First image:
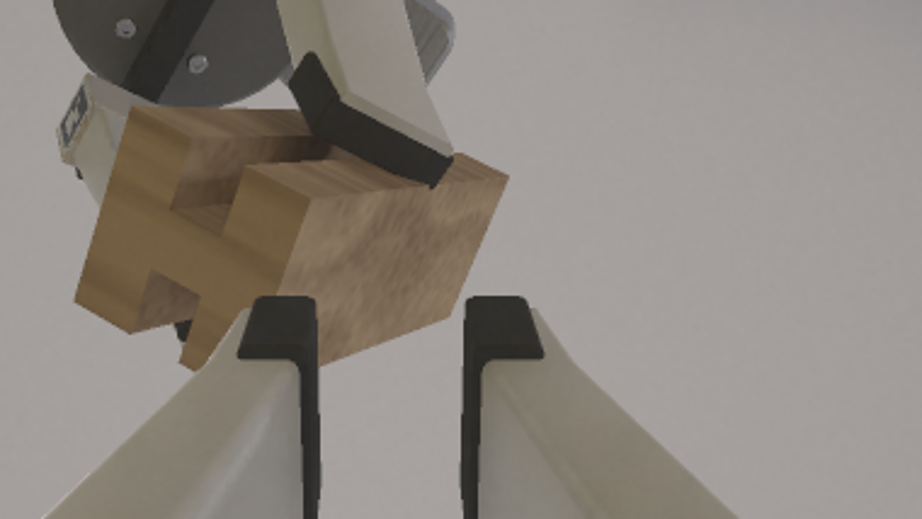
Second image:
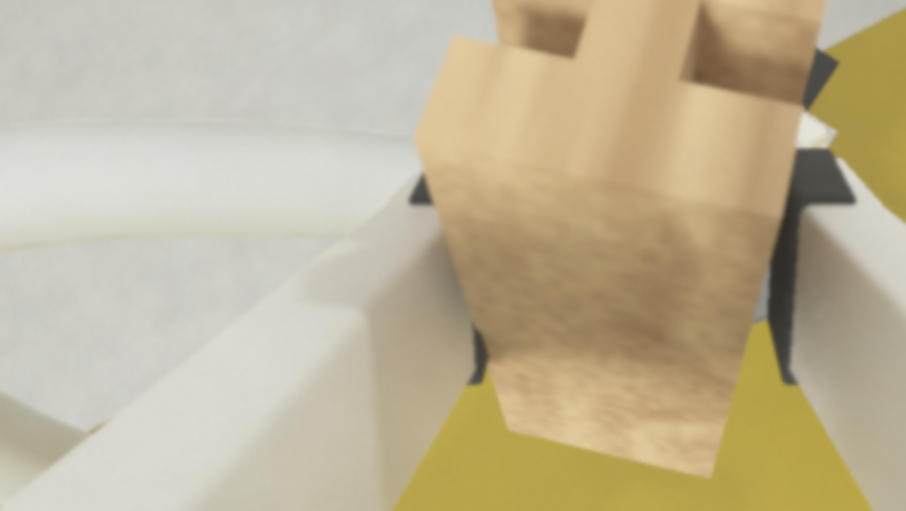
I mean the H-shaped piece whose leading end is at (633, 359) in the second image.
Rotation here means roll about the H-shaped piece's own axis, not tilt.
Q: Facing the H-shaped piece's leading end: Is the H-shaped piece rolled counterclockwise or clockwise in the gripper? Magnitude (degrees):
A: 14 degrees counterclockwise
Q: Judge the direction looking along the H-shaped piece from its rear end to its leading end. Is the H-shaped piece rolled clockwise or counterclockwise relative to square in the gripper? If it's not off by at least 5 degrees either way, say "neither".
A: Clockwise
